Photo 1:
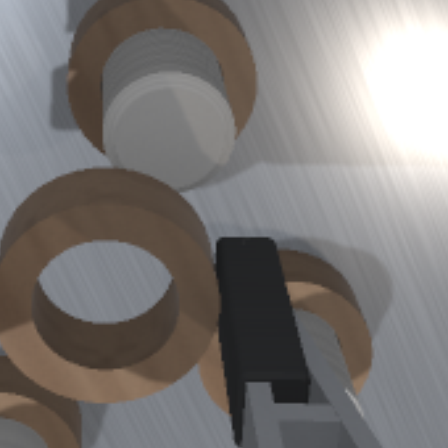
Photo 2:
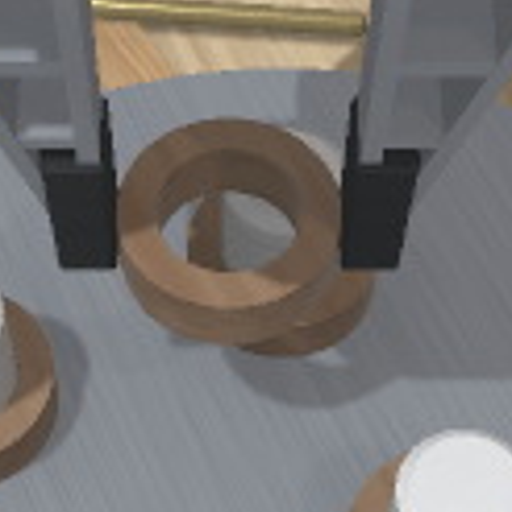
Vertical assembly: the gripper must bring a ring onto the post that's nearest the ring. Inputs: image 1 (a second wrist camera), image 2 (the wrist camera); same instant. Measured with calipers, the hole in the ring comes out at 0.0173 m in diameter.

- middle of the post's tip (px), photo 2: (288, 173)
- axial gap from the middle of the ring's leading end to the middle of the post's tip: 5 mm
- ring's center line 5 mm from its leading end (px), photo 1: (105, 285)
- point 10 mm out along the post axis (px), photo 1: (174, 175)
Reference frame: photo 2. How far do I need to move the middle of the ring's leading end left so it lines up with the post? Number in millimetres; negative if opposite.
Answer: -7
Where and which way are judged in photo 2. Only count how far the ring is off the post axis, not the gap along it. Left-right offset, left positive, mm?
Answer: 7 mm
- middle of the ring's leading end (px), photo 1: (105, 263)
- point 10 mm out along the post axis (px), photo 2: (291, 129)
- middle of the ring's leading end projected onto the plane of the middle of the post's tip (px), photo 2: (228, 271)
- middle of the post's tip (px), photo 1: (169, 139)
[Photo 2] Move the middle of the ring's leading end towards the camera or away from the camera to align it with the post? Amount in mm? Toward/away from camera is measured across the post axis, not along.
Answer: away, 15 mm
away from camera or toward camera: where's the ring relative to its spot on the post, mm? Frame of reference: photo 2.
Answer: toward camera, 15 mm
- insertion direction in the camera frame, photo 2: [0.00, 0.48, 0.88]
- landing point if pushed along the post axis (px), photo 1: (105, 242)
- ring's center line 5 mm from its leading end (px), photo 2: (228, 229)
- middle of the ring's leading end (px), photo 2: (228, 250)
